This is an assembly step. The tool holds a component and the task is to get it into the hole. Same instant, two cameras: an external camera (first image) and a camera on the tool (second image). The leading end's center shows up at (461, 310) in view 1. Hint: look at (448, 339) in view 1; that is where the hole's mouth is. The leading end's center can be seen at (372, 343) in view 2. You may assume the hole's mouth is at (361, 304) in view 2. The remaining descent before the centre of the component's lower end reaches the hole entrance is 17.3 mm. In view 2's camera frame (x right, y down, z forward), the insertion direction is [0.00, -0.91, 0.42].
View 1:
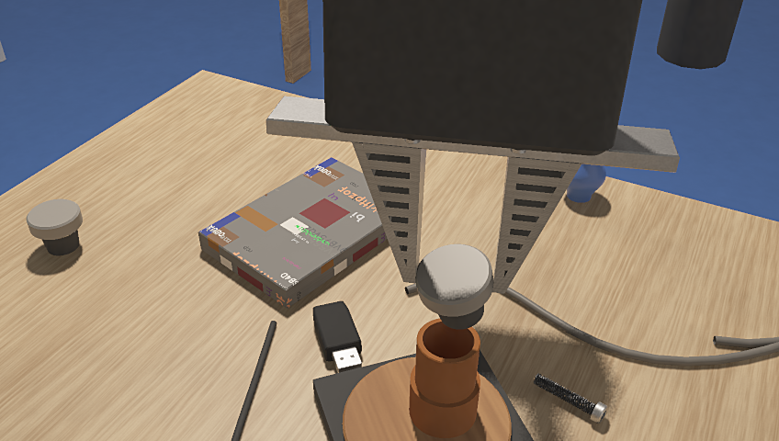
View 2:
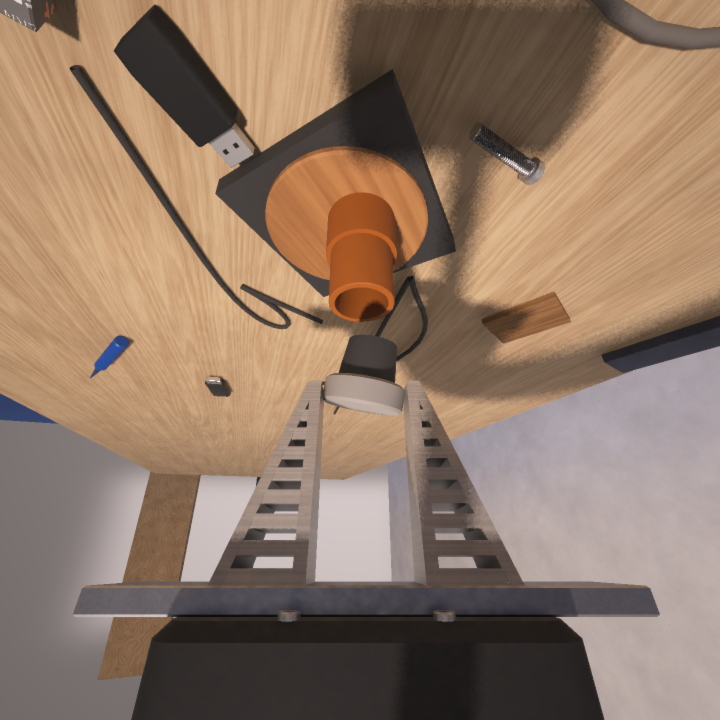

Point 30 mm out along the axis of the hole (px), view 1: (452, 284)
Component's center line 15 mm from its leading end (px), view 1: (456, 287)
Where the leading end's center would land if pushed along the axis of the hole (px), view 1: (458, 341)
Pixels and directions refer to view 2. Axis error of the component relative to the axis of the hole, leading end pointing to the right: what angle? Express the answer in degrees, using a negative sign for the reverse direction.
10.7
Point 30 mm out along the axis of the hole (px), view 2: (361, 374)
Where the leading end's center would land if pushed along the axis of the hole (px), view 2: (372, 304)
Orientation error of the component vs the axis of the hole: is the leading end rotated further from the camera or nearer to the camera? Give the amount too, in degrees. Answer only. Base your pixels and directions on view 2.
11.1° nearer
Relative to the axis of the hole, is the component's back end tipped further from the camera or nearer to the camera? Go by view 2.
Further
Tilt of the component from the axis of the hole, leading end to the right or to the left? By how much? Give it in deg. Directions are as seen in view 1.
10.8° right
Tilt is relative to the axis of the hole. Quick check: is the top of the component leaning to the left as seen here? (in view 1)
Yes.
